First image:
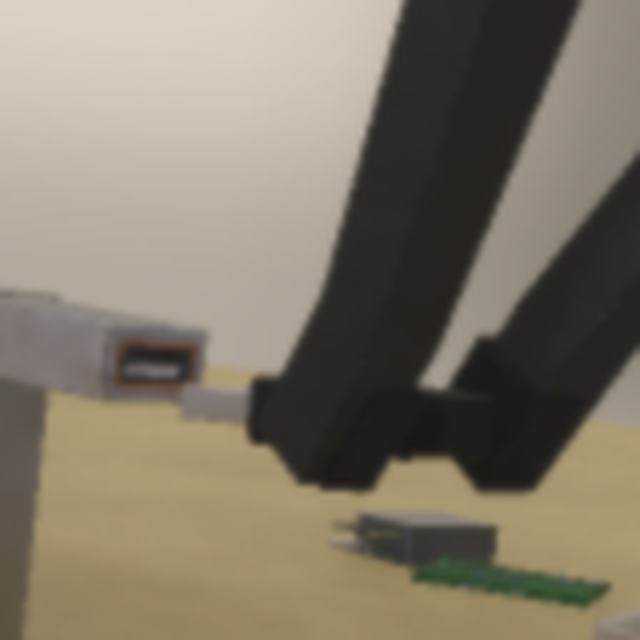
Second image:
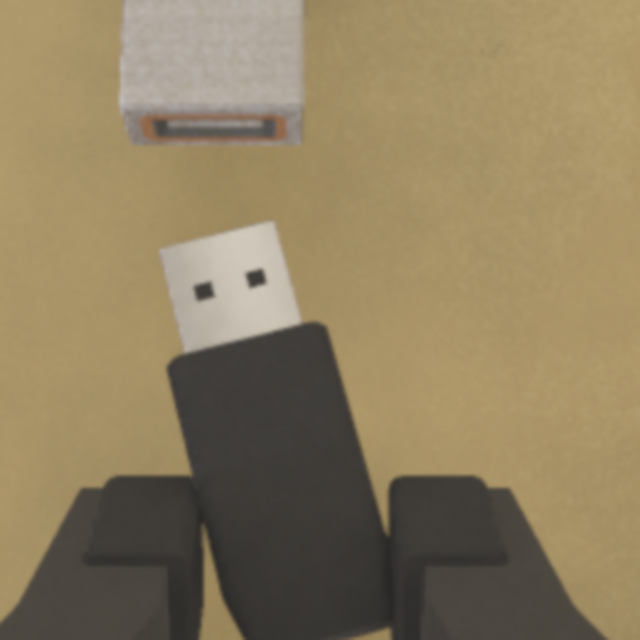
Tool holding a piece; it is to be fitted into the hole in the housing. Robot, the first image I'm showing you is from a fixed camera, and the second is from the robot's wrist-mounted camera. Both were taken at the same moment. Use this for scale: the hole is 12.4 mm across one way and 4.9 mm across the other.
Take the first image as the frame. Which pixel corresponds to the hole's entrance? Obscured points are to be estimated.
[155, 365]

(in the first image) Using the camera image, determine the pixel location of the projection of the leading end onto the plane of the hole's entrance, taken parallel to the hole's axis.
[154, 390]

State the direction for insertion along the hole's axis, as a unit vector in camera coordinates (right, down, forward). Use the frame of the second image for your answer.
[0.00, -0.96, 0.28]

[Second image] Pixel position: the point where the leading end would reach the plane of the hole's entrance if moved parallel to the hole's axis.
[219, 140]

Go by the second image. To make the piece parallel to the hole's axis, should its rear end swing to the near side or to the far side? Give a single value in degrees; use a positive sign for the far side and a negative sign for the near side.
+4

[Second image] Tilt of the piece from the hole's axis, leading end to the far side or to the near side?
far side

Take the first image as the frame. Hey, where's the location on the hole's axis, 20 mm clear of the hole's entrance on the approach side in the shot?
[250, 385]

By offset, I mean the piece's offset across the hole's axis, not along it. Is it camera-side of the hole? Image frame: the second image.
No.

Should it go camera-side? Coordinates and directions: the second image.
Yes.

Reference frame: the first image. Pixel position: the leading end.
[205, 401]

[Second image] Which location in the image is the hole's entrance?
[214, 128]

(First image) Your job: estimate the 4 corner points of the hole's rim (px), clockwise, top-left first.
[122, 345], [192, 349], [188, 384], [118, 381]

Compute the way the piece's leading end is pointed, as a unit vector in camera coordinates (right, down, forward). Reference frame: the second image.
[-0.26, -0.91, 0.33]

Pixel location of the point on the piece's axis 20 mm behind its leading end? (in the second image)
[266, 427]

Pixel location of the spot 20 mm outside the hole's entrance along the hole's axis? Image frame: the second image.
[211, 319]

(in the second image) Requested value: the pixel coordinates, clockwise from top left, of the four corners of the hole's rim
[150, 118], [275, 118], [276, 136], [155, 136]

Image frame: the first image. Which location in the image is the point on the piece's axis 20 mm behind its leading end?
[330, 414]

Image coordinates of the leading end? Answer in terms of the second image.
[217, 240]
